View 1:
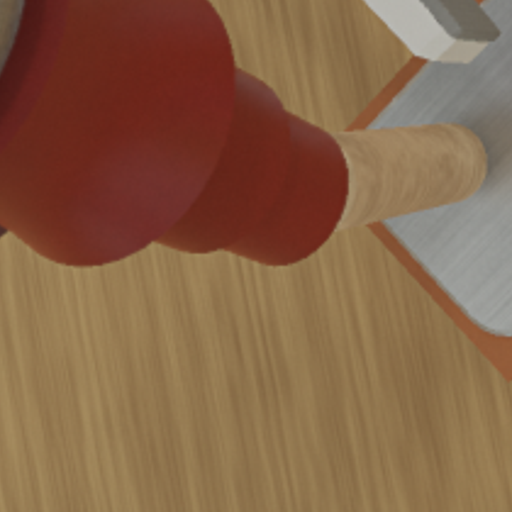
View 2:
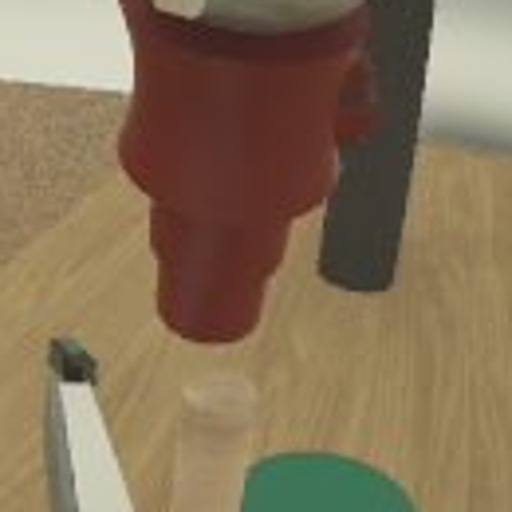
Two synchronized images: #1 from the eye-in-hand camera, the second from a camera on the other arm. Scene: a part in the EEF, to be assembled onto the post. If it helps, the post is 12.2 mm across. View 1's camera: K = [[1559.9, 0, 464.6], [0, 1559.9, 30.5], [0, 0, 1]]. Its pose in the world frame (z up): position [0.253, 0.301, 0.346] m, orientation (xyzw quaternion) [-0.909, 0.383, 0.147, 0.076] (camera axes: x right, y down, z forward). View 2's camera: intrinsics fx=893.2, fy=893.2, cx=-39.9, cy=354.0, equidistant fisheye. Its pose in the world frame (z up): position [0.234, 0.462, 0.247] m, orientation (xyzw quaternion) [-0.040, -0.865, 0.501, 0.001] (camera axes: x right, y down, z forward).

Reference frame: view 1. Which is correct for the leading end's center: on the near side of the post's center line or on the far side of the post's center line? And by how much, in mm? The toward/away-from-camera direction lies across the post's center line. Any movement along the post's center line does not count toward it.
Near side, 4 mm
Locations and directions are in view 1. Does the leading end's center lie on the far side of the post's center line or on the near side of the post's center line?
Near side
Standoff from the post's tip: 13 mm
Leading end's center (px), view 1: [288, 194]
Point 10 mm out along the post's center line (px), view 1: [267, 192]
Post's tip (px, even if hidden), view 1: [304, 186]
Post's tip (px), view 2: [222, 383]
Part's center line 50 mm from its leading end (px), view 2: [242, 17]
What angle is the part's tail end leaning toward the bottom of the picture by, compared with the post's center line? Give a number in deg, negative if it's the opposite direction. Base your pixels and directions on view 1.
-20
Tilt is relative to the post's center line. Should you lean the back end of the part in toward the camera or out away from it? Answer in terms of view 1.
toward
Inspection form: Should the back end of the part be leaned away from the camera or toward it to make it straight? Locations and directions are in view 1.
The back end should be leaned 8° toward the camera.
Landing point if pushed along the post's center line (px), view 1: [334, 186]
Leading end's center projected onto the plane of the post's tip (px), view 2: [200, 376]
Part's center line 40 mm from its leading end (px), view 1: [40, 85]
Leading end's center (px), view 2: [208, 305]
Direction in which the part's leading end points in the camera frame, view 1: [0.47, 0.34, 0.81]
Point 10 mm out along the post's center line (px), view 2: [229, 328]
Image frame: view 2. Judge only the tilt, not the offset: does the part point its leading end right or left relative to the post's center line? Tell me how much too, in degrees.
Left, 2°
